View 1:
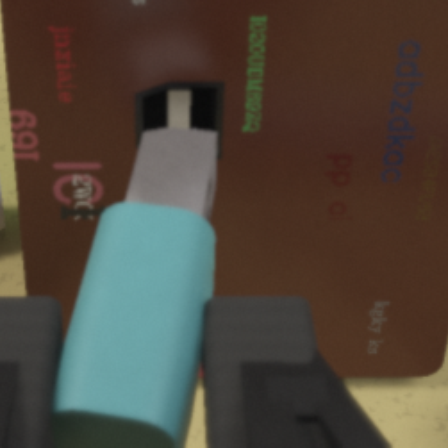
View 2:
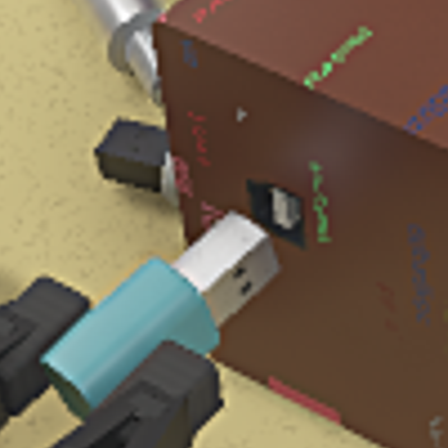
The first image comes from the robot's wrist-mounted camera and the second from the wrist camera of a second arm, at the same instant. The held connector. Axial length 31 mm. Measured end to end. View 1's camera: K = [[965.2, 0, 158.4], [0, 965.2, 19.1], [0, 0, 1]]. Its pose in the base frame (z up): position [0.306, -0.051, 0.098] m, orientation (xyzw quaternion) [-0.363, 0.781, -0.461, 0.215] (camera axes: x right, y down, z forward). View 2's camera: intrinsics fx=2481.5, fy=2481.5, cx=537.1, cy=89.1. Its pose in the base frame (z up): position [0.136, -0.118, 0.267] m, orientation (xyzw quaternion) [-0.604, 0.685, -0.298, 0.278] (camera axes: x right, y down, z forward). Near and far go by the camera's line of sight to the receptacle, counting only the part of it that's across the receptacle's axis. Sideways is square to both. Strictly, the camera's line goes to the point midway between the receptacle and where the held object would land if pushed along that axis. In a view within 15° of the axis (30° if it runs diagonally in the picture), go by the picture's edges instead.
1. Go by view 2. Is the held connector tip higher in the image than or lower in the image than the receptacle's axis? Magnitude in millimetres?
lower, 0.6 mm
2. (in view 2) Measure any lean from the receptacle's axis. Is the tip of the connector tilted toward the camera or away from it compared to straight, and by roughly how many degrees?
Toward the camera, 15°
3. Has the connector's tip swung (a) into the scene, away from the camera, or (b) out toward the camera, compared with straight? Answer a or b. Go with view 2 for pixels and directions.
b
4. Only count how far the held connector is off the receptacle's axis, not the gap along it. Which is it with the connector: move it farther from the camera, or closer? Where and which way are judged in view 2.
Move it closer to the camera, 0.7 mm.
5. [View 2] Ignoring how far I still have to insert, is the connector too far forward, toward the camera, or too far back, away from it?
It's too far back.
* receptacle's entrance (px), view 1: (179, 121)
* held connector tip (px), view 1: (180, 153)
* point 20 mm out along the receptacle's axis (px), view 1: (183, 254)
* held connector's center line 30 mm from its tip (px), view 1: (117, 439)
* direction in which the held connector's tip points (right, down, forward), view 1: [0.18, -0.63, 0.75]
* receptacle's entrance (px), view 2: (276, 211)
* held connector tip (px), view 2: (256, 237)
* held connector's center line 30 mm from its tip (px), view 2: (82, 393)
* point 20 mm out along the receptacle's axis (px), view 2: (178, 306)
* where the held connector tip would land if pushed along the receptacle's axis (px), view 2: (277, 216)
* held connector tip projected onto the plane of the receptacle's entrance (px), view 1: (179, 128)
